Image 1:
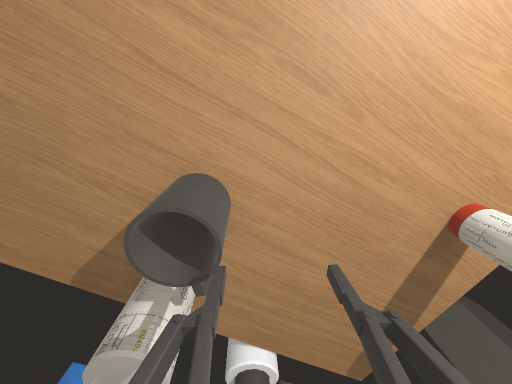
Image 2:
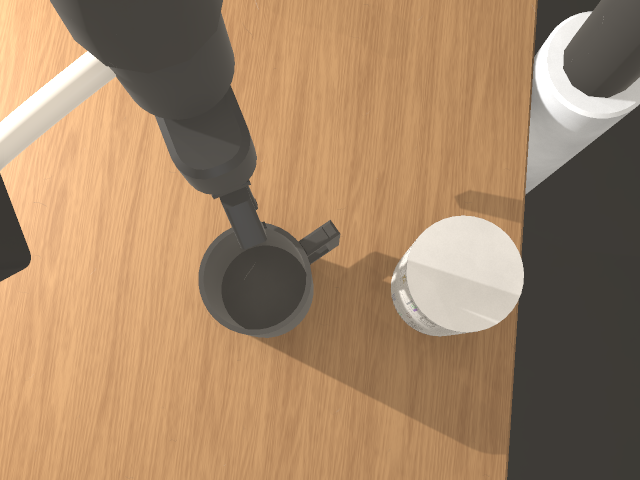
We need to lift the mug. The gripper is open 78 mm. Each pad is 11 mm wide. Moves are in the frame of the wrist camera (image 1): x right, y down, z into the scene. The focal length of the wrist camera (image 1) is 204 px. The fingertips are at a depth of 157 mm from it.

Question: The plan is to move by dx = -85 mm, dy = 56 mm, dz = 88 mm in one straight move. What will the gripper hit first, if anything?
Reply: The mug
